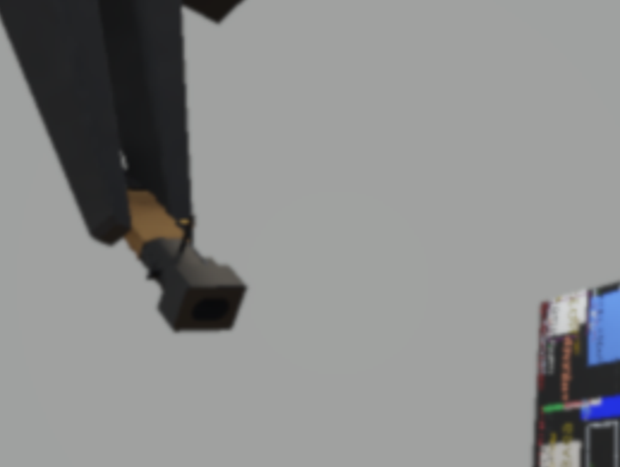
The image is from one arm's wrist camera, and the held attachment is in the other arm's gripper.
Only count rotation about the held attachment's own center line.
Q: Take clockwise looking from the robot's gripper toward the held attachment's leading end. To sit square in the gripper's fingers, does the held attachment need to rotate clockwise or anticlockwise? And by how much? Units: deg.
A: Anticlockwise, 17°
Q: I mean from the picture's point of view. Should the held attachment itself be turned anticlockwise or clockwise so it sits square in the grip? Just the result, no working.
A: Clockwise
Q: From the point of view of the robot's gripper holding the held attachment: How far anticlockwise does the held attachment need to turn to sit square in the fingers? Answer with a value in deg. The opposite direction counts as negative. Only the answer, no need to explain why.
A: 17
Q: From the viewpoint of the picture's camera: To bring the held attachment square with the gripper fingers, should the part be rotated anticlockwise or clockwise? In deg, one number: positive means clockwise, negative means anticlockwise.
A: 17
